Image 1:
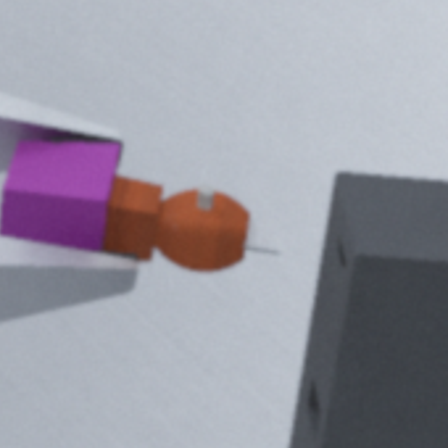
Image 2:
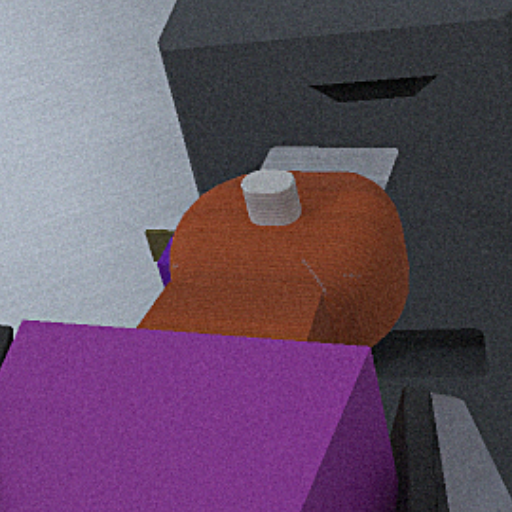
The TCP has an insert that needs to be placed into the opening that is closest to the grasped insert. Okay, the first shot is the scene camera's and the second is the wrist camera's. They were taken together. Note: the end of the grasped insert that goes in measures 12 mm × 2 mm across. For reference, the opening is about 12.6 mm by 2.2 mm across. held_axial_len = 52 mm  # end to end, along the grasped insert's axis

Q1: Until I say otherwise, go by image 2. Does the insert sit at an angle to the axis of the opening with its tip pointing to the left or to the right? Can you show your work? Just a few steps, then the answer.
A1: Tip at (336, 156)
30 mm back along its center line: (231, 399)
If it were straight, that would be at (290, 399)
The difference has a component of 59.6 px to the left
At about 14.15 px/mm, that's 59.6 / 14.15 = 4.2 mm
Its back end leans asin(4.2 / 30) = 8° that way, so its tip points to the right
Answer: Right
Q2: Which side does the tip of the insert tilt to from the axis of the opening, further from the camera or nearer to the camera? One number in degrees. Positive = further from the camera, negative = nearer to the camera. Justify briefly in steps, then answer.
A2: If it were straight, the insert would be seen about 35° from end-on
It's seen about 39° from end-on
Its back end leans 39 - 35 = 4° further from the camera, so its tip points nearer to the camera
Answer: -4
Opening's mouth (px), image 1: (341, 253)
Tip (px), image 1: (282, 241)
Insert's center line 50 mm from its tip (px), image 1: (19, 203)
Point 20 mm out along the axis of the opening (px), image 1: (236, 244)
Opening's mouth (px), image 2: (374, 90)
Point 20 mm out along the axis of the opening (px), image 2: (355, 215)
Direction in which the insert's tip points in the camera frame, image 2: [0.33, -0.57, 0.76]
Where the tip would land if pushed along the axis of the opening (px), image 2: (348, 91)
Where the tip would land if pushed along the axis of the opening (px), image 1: (339, 246)
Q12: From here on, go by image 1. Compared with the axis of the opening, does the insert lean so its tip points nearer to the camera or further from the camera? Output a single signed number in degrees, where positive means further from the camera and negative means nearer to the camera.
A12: -8
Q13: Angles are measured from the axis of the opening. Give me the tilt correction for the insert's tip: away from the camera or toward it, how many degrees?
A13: Away from the camera, 8°
